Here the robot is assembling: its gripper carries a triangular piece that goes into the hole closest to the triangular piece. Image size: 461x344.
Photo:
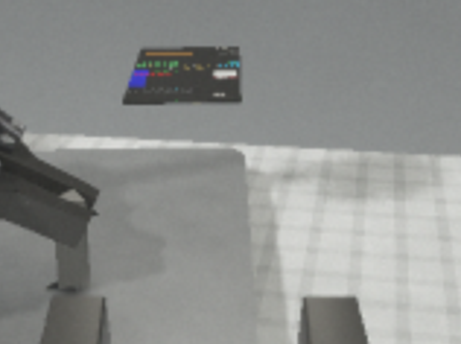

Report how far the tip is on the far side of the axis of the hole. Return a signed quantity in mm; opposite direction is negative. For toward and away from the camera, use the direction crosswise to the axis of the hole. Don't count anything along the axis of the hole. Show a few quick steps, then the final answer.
Tip at (76, 282), hole at (62, 284)
Gap along the axis ≈ 1.3 mm
Pushed straight in, it lands at (76, 286)
Its miss has a component of 3.6 px to the near side
Scale that way ≈ 1.53 px/mm
Offset = 3.6 / 1.53 = 2.4 mm
=> -2.4
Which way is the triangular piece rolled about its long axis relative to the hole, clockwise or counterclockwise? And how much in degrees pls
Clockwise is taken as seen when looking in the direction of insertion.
Can't tell exactly from this view: probably between 7° clockwise and 33° counterclockwise. I'd look again from closer, or from another side.
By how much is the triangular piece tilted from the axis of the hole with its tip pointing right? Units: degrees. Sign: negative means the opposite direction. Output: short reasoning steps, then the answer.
Tip at (76, 282)
30 mm back along its center line: (70, 202)
If it were straight, that would be at (69, 204)
The difference has a component of 0.8 px right
At about 3.04 px/mm, that's 0.8 / 3.04 = 0.3 mm
Its upper end leans asin(0.3 / 30) = 1° that way, so its tip points left
=> -1
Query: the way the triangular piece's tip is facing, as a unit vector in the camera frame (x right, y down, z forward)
[0.03, 0.96, 0.29]
